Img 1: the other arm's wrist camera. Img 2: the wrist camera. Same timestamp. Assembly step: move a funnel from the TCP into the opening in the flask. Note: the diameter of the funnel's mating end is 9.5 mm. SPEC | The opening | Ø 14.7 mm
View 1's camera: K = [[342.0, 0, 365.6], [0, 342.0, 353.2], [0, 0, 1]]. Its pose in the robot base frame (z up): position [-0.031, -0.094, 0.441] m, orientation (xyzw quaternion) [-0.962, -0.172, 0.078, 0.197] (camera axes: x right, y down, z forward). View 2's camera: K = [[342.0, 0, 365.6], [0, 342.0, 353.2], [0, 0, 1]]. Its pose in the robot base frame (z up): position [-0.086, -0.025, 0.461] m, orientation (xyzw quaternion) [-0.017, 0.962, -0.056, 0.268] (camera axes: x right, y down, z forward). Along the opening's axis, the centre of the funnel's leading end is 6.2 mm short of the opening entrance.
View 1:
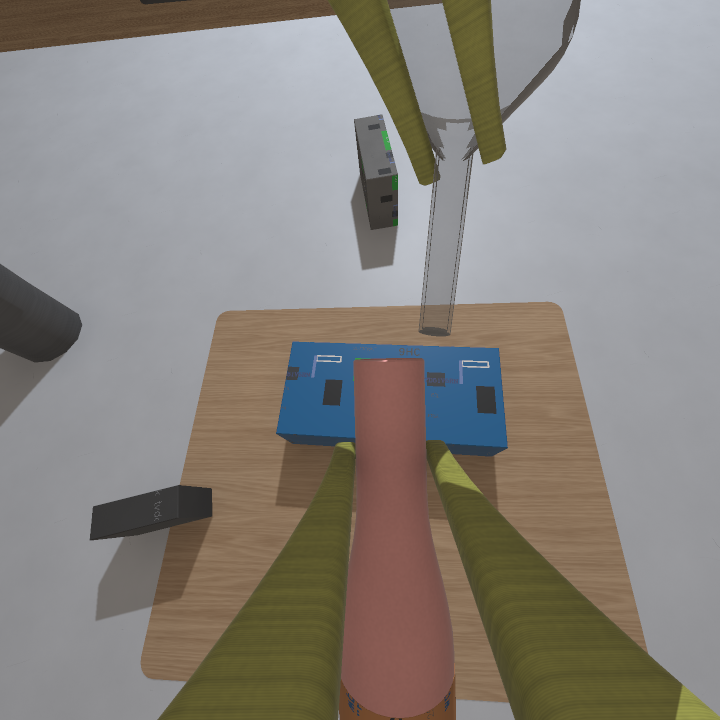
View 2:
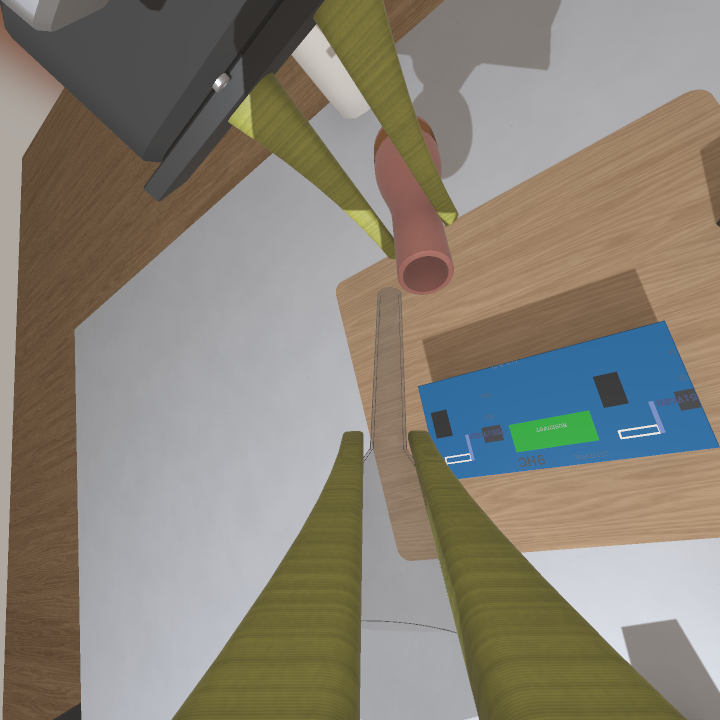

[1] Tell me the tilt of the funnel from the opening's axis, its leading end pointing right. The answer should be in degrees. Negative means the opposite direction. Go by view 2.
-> 4

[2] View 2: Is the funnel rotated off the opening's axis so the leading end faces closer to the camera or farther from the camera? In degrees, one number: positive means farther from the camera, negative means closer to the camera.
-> -11

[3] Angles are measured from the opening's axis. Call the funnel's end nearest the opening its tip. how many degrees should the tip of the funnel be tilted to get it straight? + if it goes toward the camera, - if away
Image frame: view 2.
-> -11°

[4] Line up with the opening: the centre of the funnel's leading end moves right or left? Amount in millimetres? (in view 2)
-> Right, 12 mm

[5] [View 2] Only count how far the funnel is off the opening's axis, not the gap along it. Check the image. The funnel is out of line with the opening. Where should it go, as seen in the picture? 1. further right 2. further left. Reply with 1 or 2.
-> 1
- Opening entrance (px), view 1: (388,359)
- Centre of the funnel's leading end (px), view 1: (434,333)
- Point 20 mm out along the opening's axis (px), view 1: (386,281)
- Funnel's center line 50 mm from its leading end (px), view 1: (455,144)
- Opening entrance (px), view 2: (425,274)
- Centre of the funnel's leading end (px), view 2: (389,294)
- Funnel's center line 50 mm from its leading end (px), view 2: (388,455)
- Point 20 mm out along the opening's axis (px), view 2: (433,320)
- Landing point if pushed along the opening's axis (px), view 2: (388,281)
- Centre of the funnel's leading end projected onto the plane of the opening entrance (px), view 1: (434,358)

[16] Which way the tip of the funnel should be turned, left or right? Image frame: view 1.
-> It should be turned to the right.

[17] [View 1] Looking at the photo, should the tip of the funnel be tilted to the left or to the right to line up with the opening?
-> To the right.
